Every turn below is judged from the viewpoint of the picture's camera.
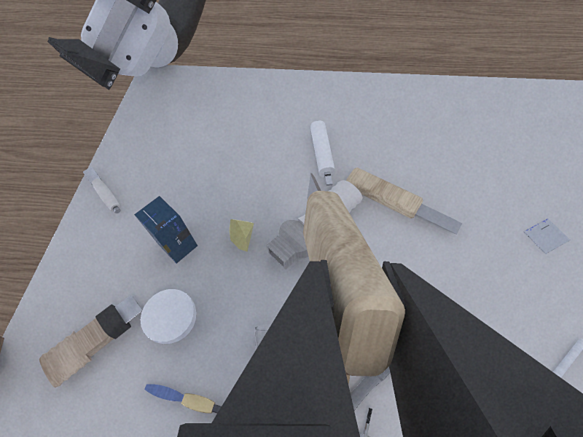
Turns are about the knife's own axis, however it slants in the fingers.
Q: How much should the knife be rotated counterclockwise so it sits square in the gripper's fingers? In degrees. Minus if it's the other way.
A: 3.9
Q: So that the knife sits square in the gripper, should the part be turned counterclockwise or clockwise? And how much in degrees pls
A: 3.9° counterclockwise
